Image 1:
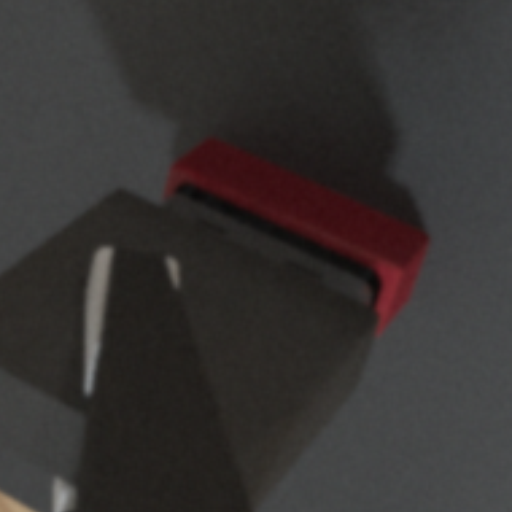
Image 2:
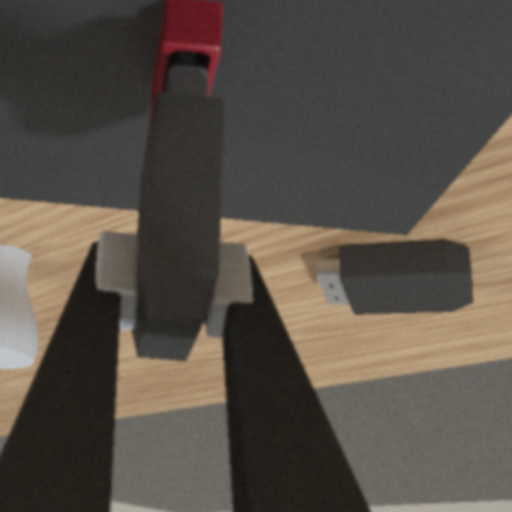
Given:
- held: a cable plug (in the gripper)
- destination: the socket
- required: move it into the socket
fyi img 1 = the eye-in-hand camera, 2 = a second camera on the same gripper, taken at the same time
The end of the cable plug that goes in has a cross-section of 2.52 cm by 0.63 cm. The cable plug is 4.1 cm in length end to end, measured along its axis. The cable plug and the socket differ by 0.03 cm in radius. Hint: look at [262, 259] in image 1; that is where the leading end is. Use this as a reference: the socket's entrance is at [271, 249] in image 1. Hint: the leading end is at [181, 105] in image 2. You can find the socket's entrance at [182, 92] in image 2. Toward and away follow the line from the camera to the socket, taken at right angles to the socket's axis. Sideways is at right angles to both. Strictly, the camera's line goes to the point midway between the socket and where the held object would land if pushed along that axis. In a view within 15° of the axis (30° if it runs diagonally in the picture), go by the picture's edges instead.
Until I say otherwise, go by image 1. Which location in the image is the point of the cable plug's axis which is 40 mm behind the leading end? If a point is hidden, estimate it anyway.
[69, 440]
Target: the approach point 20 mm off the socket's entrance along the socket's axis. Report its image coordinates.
[186, 329]
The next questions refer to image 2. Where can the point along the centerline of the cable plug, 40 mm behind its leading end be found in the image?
[168, 334]
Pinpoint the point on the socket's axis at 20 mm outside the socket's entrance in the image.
[176, 198]
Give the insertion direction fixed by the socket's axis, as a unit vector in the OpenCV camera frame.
[0.07, -0.89, 0.45]
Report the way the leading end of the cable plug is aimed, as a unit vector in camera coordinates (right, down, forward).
[0.07, -0.89, 0.45]
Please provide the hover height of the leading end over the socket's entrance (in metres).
0.0026 m
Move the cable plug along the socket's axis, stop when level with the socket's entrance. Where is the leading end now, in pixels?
[181, 91]
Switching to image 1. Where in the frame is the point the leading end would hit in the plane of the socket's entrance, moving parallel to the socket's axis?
[272, 249]
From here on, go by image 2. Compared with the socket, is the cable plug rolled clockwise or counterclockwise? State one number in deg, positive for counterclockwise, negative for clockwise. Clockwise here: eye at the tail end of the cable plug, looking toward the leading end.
0
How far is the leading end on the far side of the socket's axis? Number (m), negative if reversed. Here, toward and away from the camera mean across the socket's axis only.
-0.0001
